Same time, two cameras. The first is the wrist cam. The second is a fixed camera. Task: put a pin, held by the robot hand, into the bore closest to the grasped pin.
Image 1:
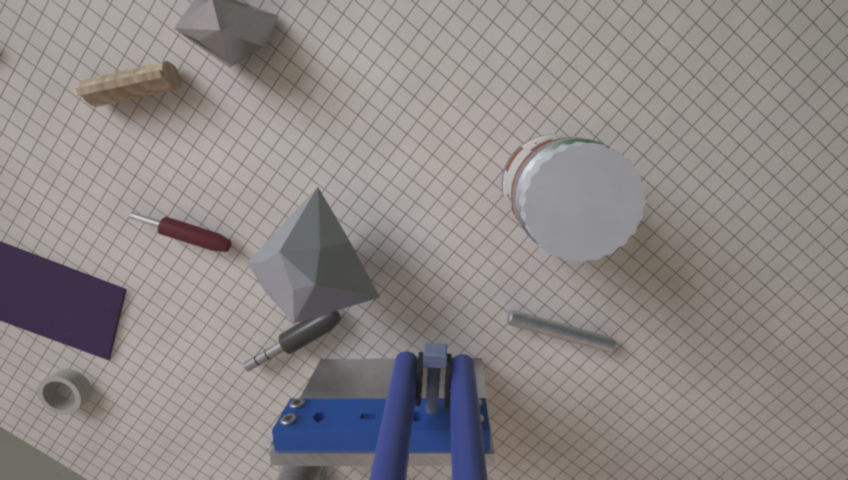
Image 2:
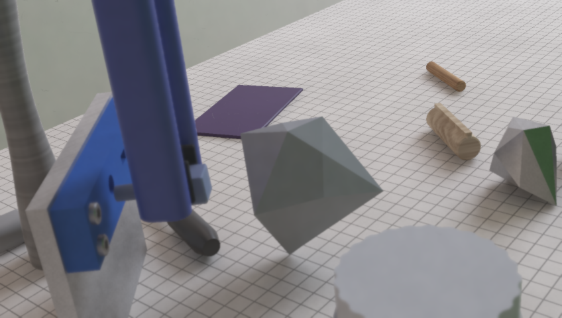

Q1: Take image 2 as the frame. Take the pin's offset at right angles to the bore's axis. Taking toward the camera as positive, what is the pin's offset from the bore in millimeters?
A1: 6 mm

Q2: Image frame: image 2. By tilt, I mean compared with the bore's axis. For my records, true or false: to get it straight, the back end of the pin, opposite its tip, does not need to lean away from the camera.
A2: False

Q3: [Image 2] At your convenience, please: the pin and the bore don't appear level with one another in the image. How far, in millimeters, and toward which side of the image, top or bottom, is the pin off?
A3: Toward the bottom, 3 mm
